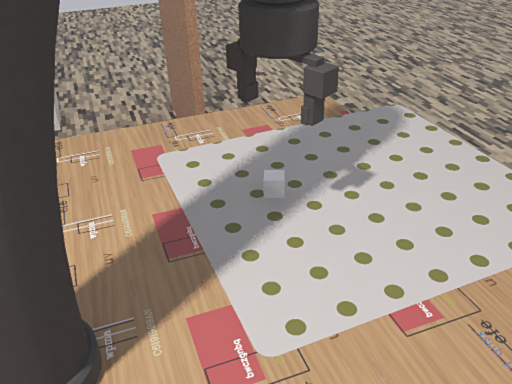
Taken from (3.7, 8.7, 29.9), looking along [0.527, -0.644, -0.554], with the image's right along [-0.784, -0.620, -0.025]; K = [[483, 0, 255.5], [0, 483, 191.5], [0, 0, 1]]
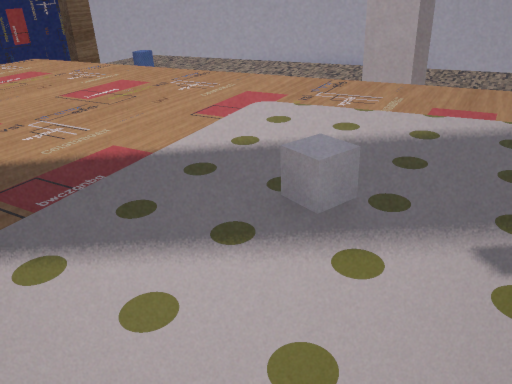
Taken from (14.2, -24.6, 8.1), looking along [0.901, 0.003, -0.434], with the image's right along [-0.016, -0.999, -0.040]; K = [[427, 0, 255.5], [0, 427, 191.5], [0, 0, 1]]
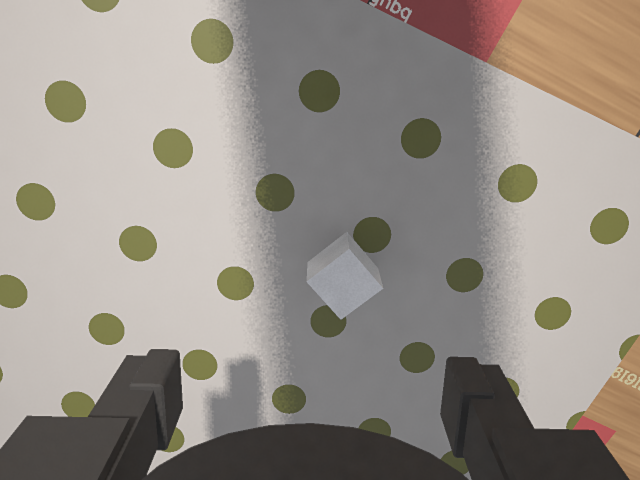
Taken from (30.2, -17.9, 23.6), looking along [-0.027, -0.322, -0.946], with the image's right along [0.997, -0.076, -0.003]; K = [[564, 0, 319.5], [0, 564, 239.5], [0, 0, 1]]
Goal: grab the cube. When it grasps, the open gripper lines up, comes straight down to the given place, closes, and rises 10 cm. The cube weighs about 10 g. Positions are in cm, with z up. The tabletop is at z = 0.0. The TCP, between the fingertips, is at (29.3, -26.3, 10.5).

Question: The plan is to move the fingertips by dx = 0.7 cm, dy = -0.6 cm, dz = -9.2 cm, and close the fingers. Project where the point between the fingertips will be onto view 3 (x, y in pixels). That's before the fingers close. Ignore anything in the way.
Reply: (333, 273)

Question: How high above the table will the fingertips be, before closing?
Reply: 1.4 cm

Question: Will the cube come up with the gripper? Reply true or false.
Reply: true
